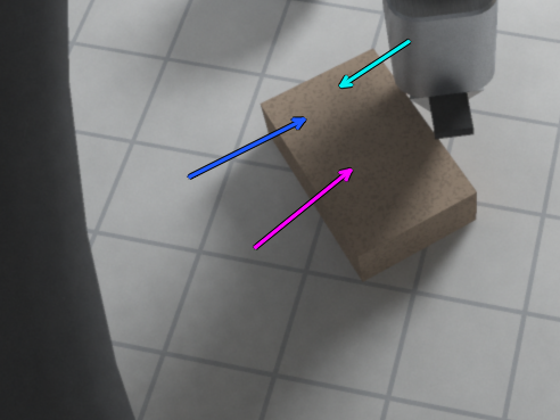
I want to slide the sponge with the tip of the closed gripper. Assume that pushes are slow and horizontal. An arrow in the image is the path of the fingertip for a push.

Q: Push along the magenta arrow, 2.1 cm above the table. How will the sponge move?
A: It slides along with almost no turn.
